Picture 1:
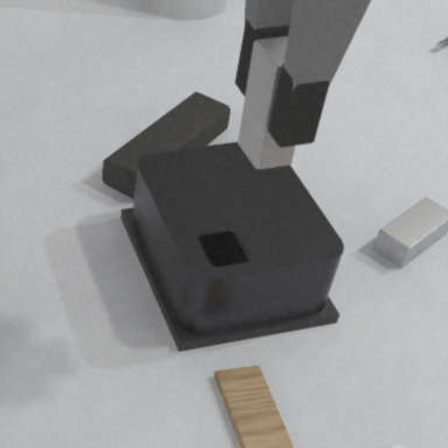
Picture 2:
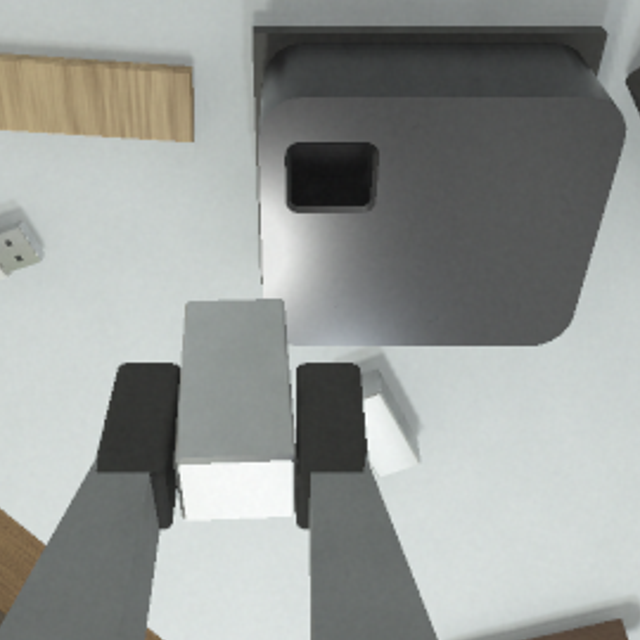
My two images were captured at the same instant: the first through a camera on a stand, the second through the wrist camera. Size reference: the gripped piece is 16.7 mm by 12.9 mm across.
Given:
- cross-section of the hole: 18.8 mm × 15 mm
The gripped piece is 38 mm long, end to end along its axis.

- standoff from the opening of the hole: 59.5 mm
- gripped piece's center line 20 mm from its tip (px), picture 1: (274, 101)

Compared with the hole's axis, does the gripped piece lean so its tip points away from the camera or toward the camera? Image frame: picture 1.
toward
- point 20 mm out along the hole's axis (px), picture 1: (231, 208)

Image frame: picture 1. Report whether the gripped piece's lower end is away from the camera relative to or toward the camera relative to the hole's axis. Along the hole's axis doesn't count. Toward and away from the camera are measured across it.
toward
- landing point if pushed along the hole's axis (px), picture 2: (249, 169)
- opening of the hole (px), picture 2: (331, 178)
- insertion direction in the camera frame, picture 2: [0.00, -0.70, 0.72]

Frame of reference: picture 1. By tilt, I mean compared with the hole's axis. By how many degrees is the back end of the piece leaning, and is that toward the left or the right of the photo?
2°, toward the left.

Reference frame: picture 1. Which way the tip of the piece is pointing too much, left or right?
It points too much to the right.
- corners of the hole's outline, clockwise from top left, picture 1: (197, 233), (232, 228), (250, 259), (214, 265)
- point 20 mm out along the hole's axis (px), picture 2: (334, 223)
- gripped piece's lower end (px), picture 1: (264, 154)
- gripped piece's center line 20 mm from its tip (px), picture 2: (237, 405)
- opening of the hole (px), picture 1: (223, 246)
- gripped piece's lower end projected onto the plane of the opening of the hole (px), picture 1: (235, 279)
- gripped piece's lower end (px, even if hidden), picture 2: (236, 328)
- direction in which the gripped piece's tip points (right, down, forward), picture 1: [-0.01, 0.74, 0.68]

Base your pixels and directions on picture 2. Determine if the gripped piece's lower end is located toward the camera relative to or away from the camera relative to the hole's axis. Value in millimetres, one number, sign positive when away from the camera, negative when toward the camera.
-2.0

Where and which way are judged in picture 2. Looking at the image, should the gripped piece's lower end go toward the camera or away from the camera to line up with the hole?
away
